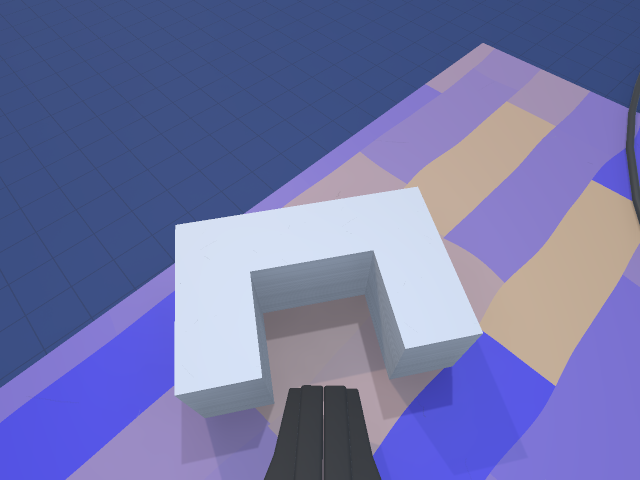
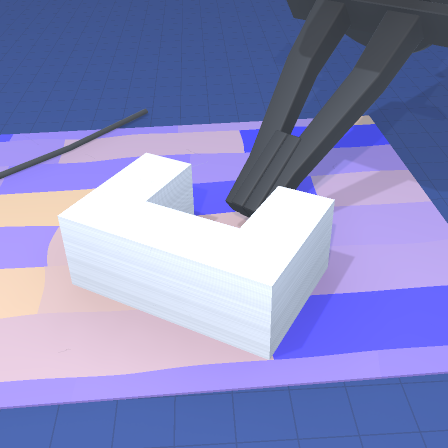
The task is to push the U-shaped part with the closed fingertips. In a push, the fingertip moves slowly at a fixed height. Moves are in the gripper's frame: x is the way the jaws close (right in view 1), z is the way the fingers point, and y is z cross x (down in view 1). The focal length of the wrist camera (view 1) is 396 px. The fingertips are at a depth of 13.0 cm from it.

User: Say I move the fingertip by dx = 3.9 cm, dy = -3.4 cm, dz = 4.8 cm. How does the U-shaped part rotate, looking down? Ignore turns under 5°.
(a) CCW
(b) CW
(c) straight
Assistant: a
